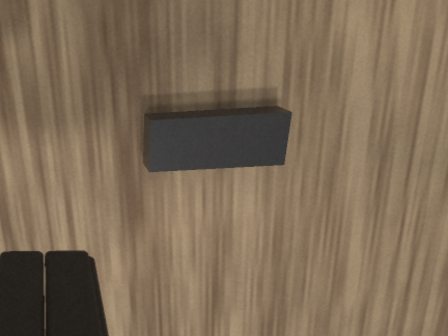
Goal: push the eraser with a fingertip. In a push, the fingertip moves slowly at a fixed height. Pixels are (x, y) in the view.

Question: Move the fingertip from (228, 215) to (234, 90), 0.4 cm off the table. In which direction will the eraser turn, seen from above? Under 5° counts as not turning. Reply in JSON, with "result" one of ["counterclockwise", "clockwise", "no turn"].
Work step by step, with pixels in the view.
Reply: In the view, it goes mostly up.
The center of mass is at (213, 139).
The push's line passes right of the center of mass.
Pushing up, right of the center of mass, turns it counterclockwise.
Answer: {"result": "counterclockwise"}
